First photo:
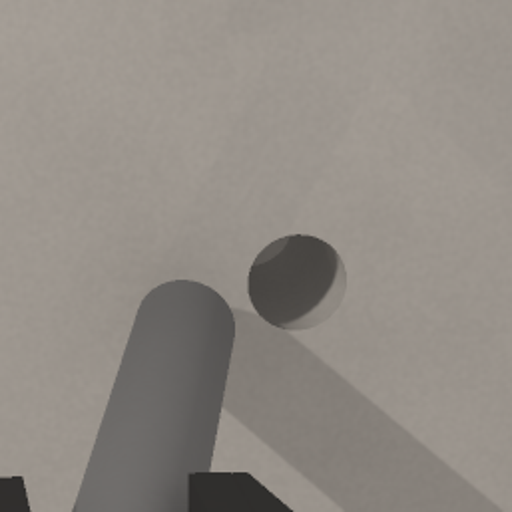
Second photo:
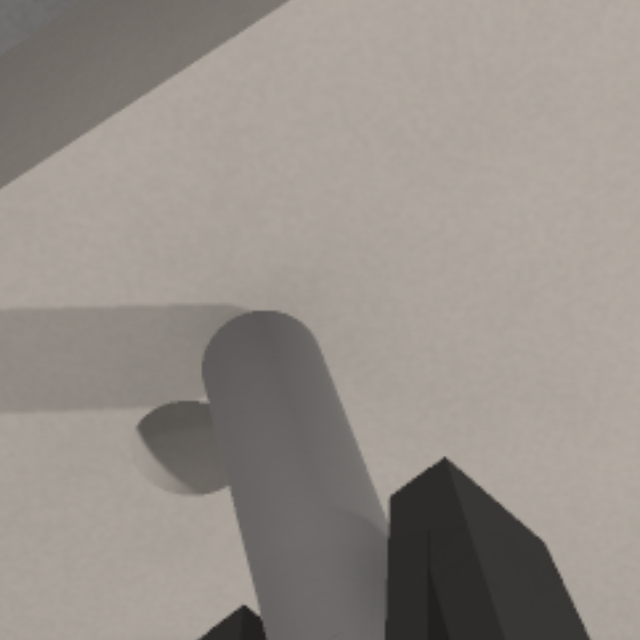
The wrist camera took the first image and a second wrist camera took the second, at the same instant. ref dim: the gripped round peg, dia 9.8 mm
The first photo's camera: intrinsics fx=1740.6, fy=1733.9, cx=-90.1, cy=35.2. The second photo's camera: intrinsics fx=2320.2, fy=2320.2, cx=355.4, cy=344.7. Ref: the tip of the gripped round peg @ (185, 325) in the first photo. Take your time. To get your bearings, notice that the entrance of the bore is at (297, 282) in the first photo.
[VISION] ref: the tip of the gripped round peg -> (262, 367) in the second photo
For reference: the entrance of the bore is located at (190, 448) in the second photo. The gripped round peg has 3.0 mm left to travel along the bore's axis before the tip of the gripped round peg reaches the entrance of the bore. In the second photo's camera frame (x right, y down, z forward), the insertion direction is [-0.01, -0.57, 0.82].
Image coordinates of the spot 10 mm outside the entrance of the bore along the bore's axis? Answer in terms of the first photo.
(322, 313)
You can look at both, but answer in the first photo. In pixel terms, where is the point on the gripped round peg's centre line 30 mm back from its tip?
(149, 468)
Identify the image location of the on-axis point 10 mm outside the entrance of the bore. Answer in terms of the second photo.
(184, 524)
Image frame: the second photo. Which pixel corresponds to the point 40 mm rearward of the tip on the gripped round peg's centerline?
(332, 588)
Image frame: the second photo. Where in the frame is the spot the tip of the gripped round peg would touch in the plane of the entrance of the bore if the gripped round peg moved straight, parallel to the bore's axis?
(263, 345)
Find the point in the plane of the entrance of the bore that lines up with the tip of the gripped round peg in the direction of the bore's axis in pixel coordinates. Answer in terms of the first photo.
(180, 316)
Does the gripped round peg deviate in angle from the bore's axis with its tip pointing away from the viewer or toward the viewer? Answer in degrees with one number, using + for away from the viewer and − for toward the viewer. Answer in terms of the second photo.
15
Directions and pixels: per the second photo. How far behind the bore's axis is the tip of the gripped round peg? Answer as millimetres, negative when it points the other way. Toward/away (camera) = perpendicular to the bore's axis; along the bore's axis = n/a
-10.9
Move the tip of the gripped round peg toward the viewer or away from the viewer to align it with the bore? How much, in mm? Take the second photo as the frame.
Away, 10.9 mm
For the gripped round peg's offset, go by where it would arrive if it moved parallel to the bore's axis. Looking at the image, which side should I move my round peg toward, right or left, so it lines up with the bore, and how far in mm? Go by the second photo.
Left, 5.5 mm
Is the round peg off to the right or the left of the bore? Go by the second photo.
It's off to the right.
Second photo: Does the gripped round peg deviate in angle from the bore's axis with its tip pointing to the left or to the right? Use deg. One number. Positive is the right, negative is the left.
-7
